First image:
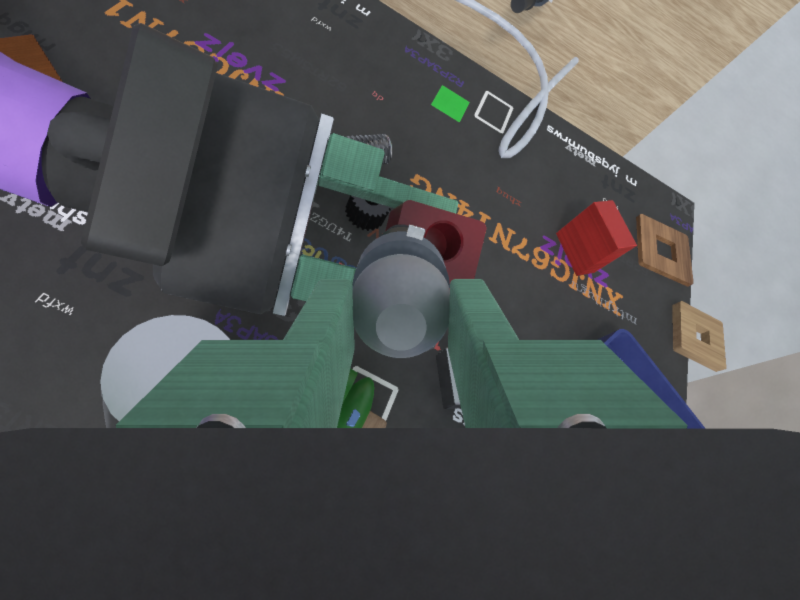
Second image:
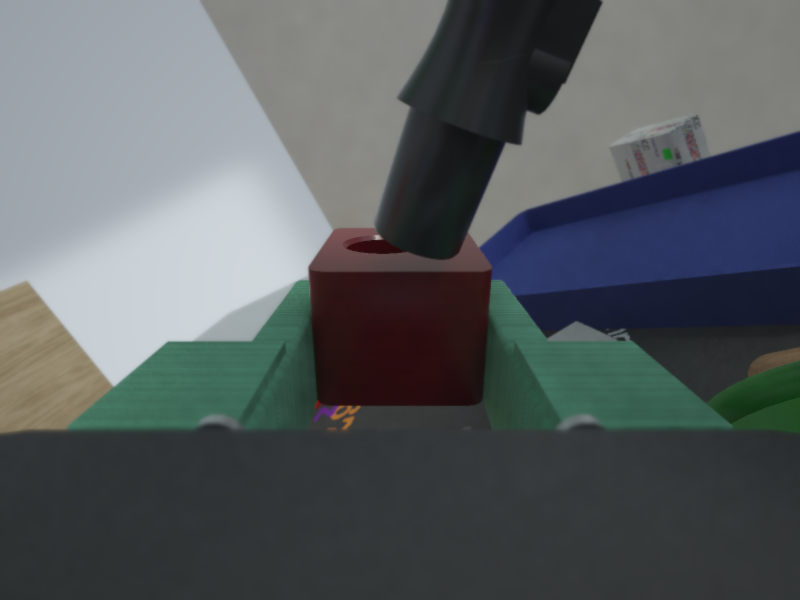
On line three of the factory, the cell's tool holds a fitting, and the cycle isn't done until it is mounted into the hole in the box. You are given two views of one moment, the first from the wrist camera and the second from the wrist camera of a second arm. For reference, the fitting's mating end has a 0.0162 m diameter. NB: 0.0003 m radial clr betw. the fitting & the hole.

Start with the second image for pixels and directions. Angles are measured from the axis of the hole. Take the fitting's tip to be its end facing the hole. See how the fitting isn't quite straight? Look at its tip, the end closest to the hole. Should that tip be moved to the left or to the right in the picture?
Right
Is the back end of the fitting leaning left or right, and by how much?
Right, 18°
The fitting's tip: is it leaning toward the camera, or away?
away
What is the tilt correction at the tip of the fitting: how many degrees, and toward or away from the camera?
9° toward the camera
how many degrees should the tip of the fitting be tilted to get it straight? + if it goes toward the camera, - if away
+9°
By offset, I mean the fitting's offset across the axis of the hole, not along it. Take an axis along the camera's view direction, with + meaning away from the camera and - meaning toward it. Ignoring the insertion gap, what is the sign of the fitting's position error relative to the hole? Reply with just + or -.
-
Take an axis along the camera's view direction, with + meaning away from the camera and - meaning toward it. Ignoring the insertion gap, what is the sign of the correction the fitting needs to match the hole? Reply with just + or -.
+
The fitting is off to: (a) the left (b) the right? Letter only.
b
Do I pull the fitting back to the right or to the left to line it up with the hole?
left
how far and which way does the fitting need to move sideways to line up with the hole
6.3 mm left
